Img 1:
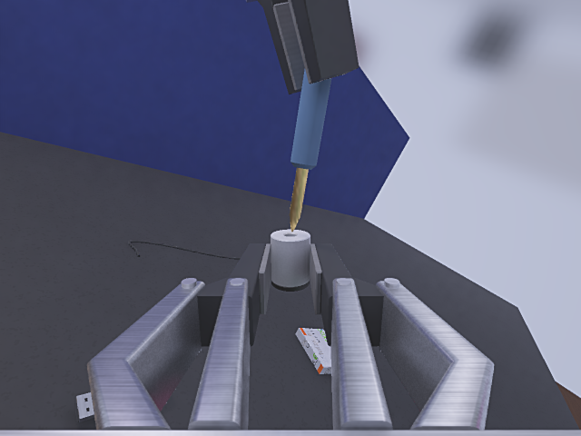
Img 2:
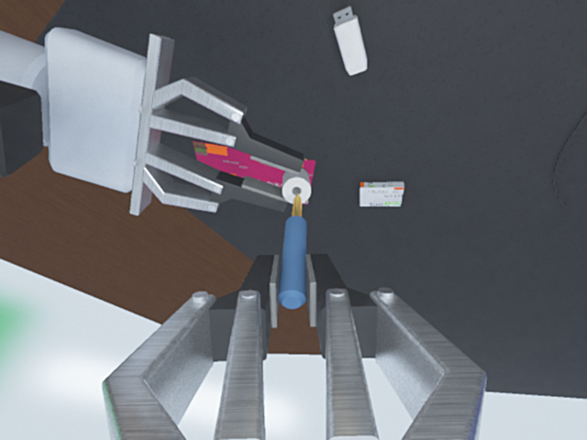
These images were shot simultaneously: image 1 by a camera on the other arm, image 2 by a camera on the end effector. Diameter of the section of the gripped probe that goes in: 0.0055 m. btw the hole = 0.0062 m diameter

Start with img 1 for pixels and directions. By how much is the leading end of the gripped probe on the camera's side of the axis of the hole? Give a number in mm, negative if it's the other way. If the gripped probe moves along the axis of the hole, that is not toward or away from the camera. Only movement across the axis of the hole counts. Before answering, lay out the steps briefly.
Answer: Img 1: tip at (292, 231), hole at (290, 234)
Img 2: tip at (297, 193), hole at (296, 191)
Let g be the gap along the axis, d the offset away from img 1's camera, and s the offset to the right in img 1
s ≈ 0.8 mm
In img 1 it looks 1.3 mm out along the axis: 0.96 g + 0.29 d = 1.3
In img 2 it looks 0.7 mm across the axis (right is positive): 0.91 d - 0.41 s = 0.7
Solving: g = 1.0 mm, d = 1.1 mm
=> -1.1

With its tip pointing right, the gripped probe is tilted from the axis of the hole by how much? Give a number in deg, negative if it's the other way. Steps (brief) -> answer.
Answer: Tip at (292, 231)
50 mm back along its center line: (309, 125)
If it were straight, that would be at (292, 124)
The difference has a component of 17.4 px right
At about 2.24 px/mm, that's 17.4 / 2.24 = 7.8 mm
Its back end leans asin(7.8 / 50) = 9° that way, so its tip points left
=> -9

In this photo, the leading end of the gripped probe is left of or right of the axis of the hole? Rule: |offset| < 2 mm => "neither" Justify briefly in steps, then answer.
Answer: Tip at (292, 231), hole at (290, 234)
Gap along the axis ≈ 1.0 mm
Pushed straight in, it lands at (292, 233)
Its miss has a component of 1.7 px right
Scale that way ≈ 2.06 px/mm
Offset = 1.7 / 2.06 = 0.8 mm
=> neither
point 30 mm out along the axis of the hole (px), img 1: (290, 171)
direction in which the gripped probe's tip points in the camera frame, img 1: [-0.16, 0.96, 0.23]
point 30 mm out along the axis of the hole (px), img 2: (298, 212)
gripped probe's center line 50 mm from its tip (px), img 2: (295, 244)
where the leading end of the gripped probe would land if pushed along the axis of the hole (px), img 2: (297, 192)

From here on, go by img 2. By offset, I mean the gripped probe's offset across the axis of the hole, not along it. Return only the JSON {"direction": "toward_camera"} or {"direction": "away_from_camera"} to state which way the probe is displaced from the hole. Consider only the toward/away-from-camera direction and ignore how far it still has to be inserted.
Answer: {"direction": "away_from_camera"}
